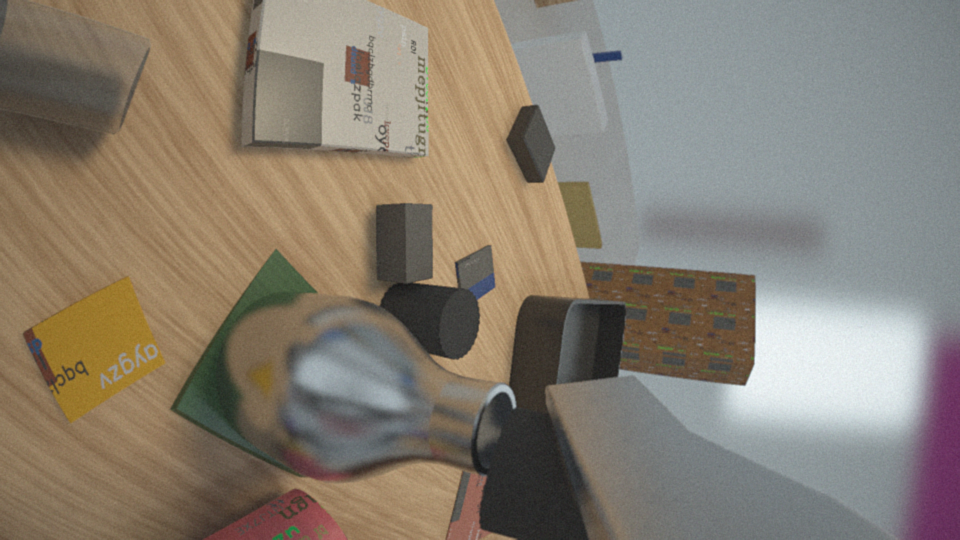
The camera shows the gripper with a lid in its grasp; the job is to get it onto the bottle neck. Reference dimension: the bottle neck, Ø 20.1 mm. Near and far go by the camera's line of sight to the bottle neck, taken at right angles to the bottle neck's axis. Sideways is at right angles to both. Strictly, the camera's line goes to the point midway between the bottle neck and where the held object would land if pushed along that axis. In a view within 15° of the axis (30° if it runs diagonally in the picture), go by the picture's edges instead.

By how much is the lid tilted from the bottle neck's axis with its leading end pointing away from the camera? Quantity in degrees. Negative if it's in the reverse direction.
-12
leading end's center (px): (501, 468)
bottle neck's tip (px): (497, 430)
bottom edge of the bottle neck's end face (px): (485, 475)
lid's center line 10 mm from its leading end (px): (550, 480)
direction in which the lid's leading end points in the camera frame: [-0.94, -0.14, 0.31]
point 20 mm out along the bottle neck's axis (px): (592, 447)
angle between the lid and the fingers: 70°
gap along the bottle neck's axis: 3 mm
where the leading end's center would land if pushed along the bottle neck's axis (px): (488, 465)
